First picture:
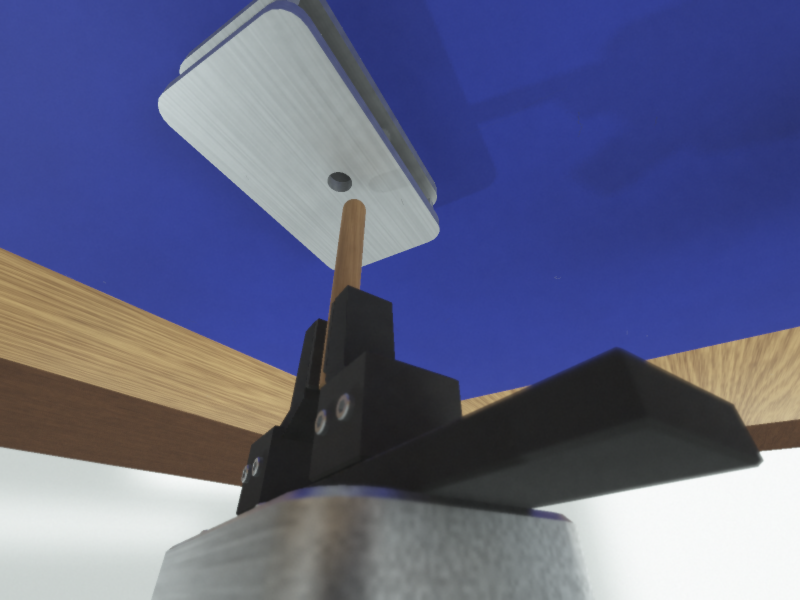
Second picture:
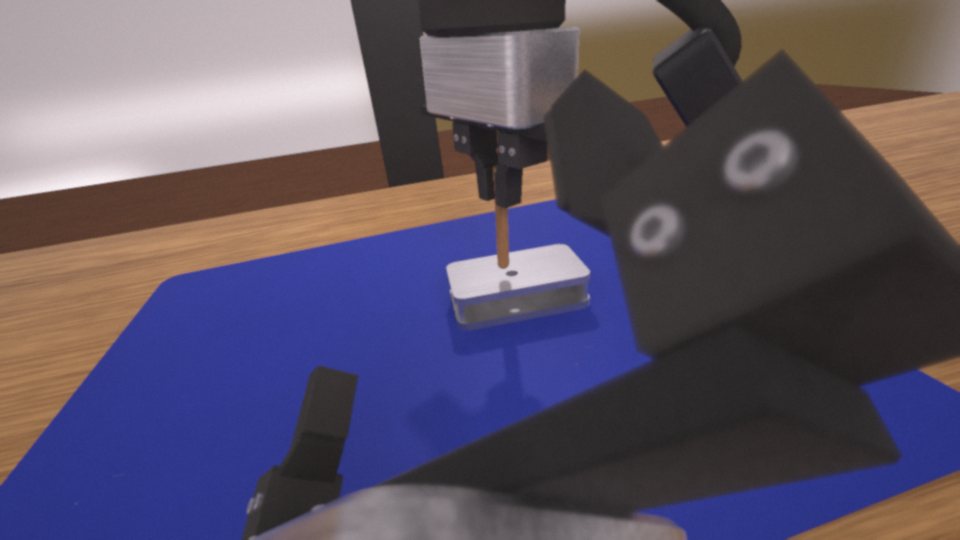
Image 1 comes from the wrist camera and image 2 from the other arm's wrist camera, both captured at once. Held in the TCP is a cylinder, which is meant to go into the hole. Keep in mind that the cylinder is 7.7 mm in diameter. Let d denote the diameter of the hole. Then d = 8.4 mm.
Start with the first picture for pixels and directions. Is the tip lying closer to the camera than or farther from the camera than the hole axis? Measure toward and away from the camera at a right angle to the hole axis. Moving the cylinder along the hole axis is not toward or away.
Farther

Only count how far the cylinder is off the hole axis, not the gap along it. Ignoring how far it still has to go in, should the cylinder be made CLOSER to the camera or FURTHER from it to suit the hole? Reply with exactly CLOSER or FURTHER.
CLOSER

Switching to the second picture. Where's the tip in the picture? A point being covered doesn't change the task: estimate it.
[503, 268]

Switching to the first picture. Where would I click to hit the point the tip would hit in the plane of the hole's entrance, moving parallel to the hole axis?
[356, 190]

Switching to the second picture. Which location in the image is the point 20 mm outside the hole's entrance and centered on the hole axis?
[509, 245]

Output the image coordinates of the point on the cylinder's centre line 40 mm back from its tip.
[501, 210]

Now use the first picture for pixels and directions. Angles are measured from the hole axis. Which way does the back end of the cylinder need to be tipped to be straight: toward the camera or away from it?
The back end needs to be tipped away from the camera.

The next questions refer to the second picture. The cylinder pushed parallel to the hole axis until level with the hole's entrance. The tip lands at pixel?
[504, 276]

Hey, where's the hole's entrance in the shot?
[511, 273]

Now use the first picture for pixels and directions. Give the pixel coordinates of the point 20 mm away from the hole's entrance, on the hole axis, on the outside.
[334, 224]

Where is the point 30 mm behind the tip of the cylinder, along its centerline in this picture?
[348, 270]

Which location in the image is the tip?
[355, 203]

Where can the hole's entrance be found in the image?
[339, 182]
